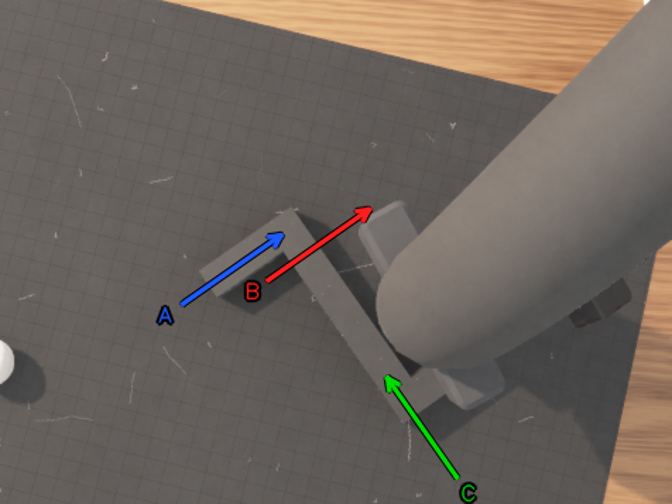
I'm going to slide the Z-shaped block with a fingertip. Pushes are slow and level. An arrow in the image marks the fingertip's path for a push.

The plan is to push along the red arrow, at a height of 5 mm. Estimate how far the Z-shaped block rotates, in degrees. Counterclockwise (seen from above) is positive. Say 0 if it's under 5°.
-35
